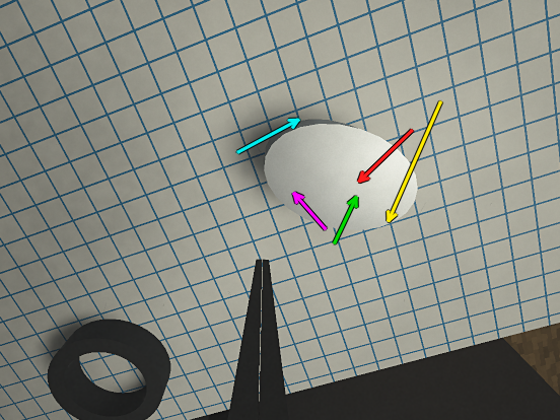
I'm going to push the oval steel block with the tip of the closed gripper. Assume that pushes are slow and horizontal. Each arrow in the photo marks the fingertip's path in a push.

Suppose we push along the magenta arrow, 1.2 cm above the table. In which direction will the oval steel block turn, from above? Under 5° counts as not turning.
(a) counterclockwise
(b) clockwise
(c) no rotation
b
